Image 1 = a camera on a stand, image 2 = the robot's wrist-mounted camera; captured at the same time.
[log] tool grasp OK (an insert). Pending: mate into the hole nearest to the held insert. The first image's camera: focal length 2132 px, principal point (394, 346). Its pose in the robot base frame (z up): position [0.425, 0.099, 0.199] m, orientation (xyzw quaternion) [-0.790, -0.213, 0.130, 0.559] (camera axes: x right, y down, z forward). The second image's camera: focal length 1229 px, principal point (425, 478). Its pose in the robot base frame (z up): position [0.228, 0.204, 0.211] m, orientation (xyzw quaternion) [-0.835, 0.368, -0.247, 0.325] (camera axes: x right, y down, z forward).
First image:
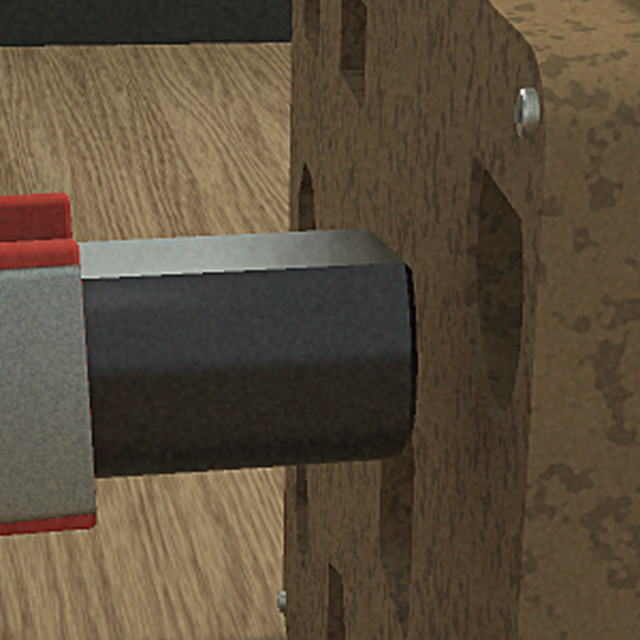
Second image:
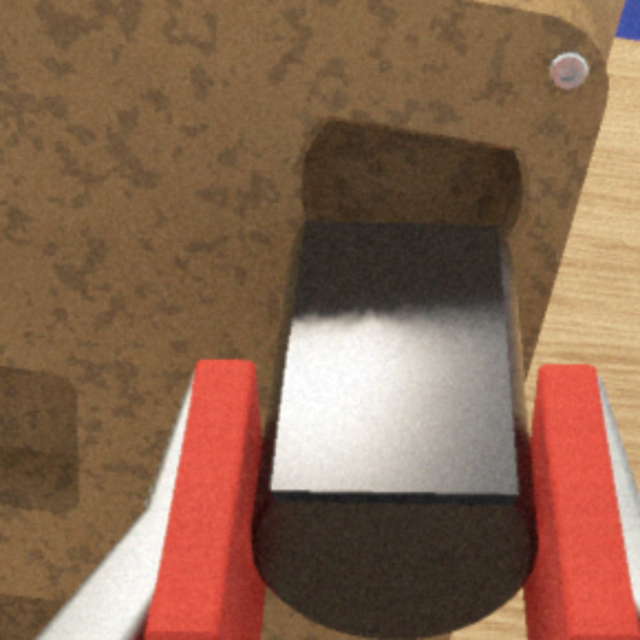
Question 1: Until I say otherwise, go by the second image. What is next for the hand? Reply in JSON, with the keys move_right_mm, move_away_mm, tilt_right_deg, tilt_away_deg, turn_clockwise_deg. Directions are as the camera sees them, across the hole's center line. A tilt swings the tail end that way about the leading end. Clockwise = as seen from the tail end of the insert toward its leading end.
{"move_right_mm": 0.8, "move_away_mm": -5.0, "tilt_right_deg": -1, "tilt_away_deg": -2, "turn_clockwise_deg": 9}
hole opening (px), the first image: (492, 271)
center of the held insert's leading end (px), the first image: (395, 321)
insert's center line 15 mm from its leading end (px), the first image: (240, 330)
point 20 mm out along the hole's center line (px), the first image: (286, 274)
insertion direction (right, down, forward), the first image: [0.99, -0.02, 0.15]
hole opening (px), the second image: (411, 197)
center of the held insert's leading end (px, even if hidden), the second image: (401, 274)
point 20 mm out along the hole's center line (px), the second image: (407, 290)
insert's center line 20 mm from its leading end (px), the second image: (398, 384)
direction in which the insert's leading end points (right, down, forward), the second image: [0.00, -0.70, 0.71]
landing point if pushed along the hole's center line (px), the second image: (403, 233)
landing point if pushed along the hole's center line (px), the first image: (489, 320)
